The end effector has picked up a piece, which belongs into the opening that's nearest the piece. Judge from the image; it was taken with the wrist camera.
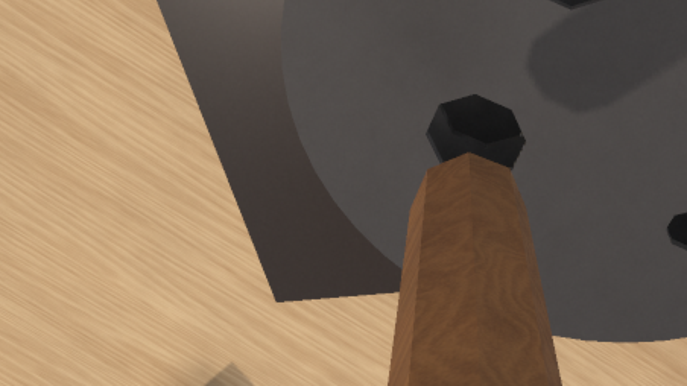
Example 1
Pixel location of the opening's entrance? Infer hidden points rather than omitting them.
(475, 138)
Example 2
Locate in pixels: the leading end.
(468, 206)
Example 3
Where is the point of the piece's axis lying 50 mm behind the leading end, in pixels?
(471, 299)
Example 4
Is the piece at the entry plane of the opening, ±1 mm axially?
No
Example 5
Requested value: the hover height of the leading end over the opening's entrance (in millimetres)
48.3 mm
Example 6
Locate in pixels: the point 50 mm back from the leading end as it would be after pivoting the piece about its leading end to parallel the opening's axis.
(423, 358)
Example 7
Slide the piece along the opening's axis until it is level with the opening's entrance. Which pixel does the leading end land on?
(497, 106)
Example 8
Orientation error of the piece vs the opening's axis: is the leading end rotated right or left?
Left
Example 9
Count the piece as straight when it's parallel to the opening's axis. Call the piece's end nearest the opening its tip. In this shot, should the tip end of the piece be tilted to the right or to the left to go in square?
It should be tilted to the right.
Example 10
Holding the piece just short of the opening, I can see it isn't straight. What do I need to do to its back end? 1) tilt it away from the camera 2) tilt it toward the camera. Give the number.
1
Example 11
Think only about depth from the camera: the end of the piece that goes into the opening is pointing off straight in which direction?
Away from the camera
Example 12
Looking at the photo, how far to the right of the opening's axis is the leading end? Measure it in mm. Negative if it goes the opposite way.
+3.6
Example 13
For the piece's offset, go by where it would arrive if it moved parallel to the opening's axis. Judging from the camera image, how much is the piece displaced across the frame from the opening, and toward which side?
3.6 mm toward the right
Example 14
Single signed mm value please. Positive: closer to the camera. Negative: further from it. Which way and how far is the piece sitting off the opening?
13.2
